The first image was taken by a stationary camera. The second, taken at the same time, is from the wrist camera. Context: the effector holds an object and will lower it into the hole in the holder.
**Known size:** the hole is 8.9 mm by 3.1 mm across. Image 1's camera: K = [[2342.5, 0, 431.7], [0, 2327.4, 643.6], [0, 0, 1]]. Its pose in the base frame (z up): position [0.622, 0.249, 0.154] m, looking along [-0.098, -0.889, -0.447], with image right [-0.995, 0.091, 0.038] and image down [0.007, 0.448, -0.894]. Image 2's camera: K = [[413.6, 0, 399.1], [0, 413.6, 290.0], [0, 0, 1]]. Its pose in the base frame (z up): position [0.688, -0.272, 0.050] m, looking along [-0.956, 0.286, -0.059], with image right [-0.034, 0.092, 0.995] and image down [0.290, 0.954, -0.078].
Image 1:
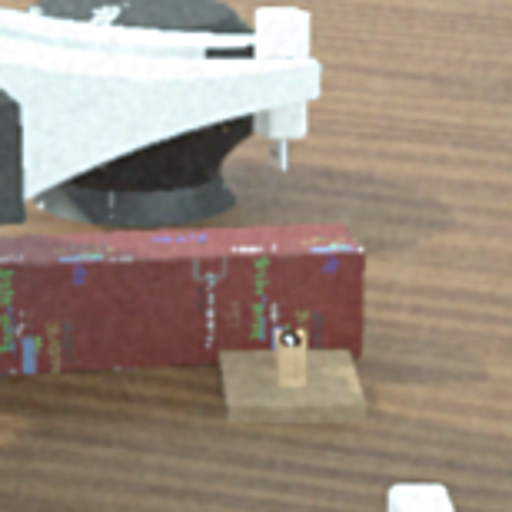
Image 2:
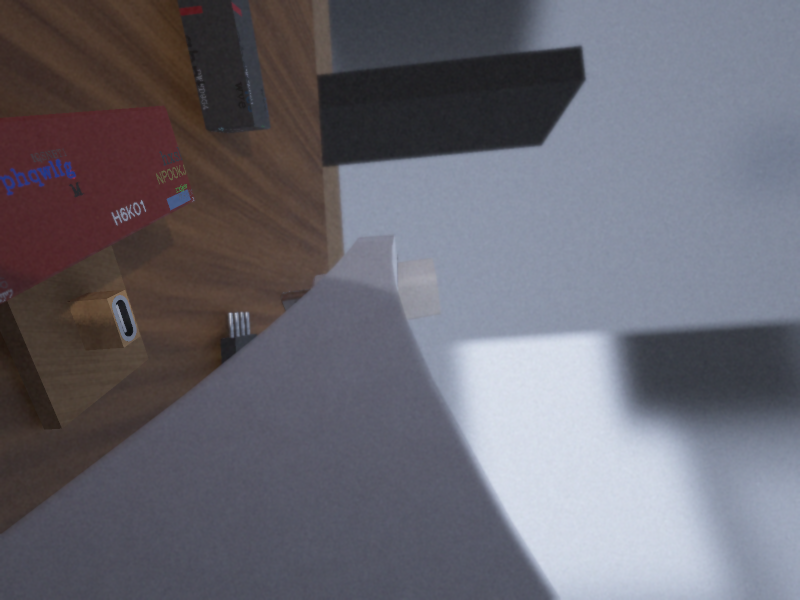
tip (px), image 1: (277, 167)
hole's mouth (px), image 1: (290, 338)
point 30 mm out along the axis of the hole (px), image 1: (292, 207)
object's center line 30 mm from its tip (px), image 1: (283, 25)
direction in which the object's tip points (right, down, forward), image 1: [-0.06, 0.92, 0.38]
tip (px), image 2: (286, 309)
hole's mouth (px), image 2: (124, 318)
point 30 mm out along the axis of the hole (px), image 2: (253, 308)
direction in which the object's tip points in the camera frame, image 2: [-0.99, 0.15, 0.05]
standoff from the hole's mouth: 39 mm
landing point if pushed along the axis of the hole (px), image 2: (114, 322)
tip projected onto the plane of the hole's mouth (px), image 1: (276, 338)

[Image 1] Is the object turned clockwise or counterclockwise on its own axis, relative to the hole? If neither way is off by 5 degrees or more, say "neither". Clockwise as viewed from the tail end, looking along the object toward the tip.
counterclockwise

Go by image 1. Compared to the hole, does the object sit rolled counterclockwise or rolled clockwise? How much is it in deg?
counterclockwise, 18 degrees

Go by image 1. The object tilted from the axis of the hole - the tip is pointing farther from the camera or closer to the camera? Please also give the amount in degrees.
closer, 4 degrees

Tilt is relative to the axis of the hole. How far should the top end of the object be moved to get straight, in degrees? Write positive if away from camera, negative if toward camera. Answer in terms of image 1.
-4°

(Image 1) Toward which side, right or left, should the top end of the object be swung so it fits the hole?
left

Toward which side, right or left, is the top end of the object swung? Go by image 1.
right
